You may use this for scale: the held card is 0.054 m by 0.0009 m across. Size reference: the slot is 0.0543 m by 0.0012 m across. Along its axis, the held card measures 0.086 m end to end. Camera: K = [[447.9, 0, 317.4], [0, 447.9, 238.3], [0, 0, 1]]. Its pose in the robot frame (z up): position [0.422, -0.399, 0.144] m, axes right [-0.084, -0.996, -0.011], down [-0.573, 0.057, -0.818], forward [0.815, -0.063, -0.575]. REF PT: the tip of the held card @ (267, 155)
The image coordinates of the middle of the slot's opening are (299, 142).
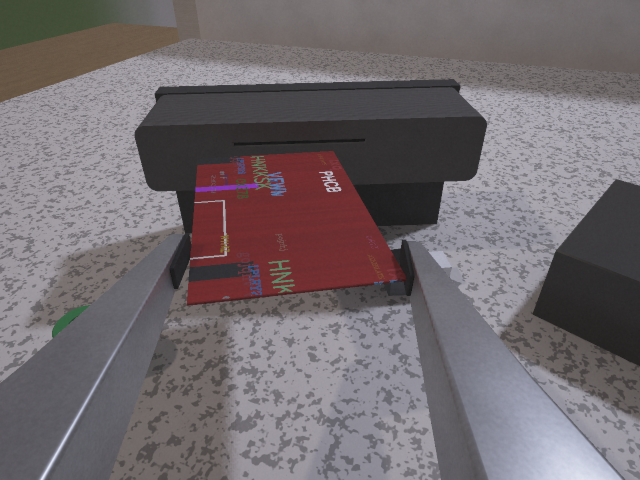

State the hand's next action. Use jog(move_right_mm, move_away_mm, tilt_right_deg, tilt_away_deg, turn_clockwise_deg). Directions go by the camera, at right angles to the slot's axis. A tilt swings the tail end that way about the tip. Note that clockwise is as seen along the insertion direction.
jog(13.1, -2.6, -8, 2, -2)
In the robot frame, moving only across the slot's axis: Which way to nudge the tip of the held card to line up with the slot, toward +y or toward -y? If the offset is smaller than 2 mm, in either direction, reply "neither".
-y
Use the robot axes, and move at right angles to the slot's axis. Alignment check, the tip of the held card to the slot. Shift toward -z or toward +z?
+z
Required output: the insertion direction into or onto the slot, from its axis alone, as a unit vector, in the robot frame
[1.00, -0.03, 0.00]
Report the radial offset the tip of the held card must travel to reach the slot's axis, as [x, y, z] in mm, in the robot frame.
[-0.4, -13.2, 1.6]
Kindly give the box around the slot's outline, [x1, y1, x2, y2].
[236, 139, 362, 146]
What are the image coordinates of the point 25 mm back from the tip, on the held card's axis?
(274, 182)
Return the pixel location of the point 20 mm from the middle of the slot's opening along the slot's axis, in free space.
(300, 163)
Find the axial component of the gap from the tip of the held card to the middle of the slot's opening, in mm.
8.2 mm
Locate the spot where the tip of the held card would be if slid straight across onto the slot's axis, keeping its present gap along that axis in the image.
(300, 150)
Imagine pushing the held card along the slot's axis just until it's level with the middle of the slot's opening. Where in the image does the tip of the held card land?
(268, 147)
